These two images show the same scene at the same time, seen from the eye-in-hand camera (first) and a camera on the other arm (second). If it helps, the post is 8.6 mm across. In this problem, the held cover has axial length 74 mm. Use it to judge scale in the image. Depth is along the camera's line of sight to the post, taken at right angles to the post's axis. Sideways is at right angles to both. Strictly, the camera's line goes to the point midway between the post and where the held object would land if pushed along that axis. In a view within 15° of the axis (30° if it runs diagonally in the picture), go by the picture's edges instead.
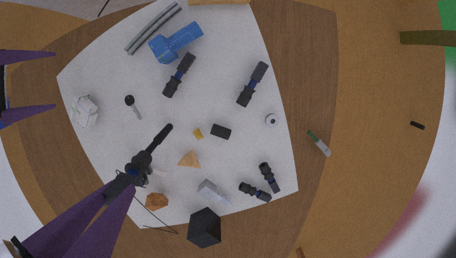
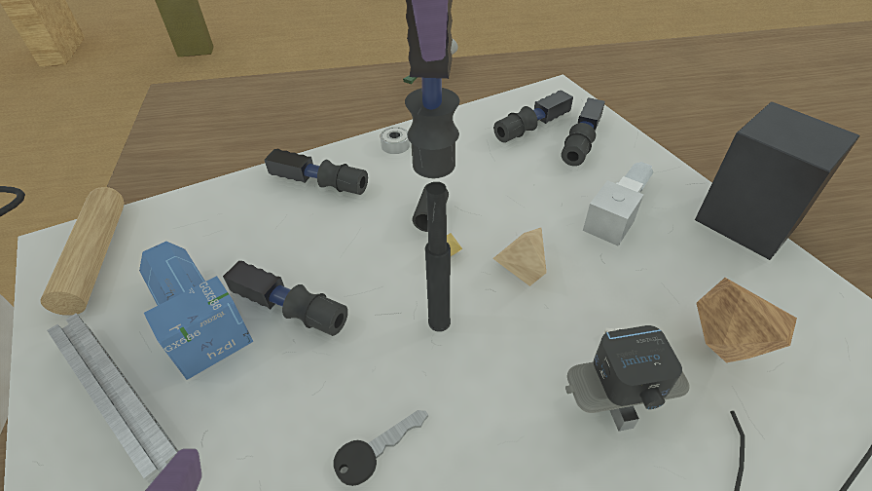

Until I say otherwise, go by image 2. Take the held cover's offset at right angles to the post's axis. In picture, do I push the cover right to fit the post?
Yes

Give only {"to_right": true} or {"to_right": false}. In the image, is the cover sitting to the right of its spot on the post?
{"to_right": false}

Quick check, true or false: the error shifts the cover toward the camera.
False

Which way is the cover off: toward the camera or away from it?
Away from the camera, 2 mm.

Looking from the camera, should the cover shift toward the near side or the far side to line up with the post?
Near side
